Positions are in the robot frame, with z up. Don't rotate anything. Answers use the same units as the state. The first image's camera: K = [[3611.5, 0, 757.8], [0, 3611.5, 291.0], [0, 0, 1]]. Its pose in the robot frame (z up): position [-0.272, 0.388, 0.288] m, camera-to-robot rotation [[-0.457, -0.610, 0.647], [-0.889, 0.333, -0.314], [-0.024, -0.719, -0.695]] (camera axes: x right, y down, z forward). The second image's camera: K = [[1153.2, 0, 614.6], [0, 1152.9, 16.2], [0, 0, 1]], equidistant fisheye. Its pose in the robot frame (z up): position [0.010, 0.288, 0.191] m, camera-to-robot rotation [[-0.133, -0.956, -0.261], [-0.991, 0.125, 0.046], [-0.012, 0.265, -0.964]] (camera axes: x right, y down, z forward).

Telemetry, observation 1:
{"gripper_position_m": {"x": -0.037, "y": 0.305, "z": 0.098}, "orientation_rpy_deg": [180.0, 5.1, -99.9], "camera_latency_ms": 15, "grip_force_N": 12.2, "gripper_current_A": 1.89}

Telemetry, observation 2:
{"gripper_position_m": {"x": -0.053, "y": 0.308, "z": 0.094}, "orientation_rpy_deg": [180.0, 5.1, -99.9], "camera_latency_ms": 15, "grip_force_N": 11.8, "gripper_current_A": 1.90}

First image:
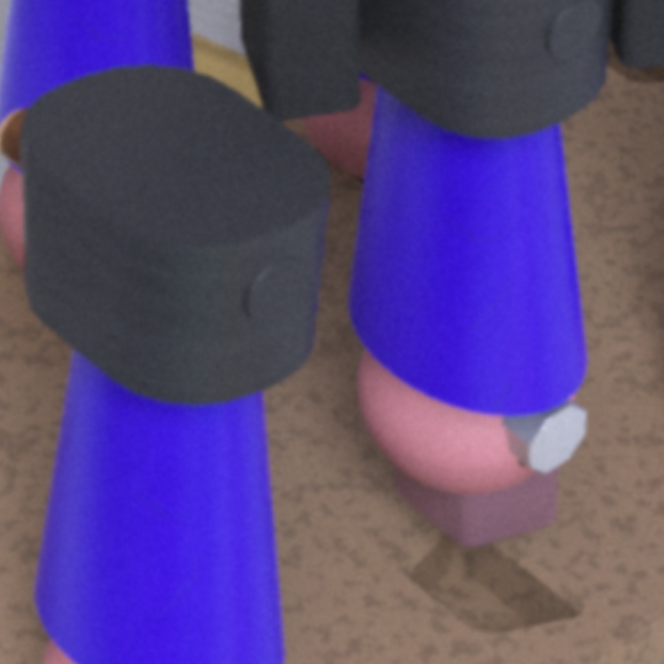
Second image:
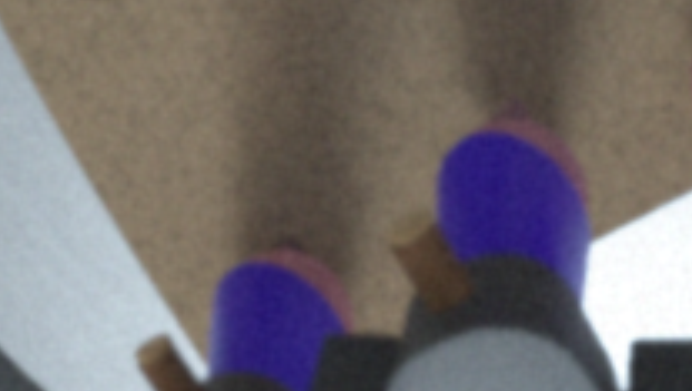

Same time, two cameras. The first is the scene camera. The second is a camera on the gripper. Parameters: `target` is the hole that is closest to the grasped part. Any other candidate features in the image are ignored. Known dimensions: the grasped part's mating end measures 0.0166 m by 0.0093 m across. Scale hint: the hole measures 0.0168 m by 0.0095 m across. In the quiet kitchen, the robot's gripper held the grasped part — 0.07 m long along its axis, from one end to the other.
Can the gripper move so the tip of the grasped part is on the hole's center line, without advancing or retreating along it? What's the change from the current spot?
{"x": -0.006, "y": 0.000, "z": 0.000}
